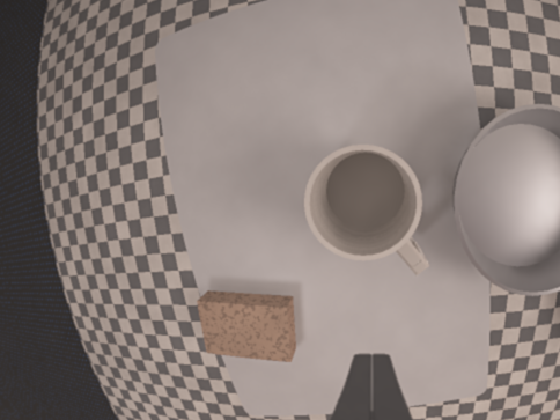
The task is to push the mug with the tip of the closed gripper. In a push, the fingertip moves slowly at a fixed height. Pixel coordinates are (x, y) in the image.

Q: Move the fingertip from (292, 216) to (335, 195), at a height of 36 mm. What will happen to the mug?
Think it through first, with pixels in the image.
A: In the image, it goes mostly right.
The center of mass is at (369, 201).
The push's line passes above the center of mass.
Pushing right, above the center of mass, turns it clockwise.
Answer: It slides, and turns clockwise by about 15° (seen from above).
